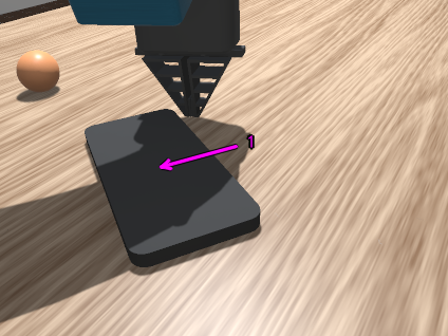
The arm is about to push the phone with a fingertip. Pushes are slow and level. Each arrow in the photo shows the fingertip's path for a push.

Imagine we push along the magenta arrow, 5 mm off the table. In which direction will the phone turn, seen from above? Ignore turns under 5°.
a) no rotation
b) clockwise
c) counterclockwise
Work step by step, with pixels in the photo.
The push goes from (236, 146) to (161, 166).
In the photo, it goes mostly left.
The center of mass is at (157, 168).
The push's line passes through the center of mass.
Pushing left, through the center of mass, slides it with almost no turn.
Answer: a
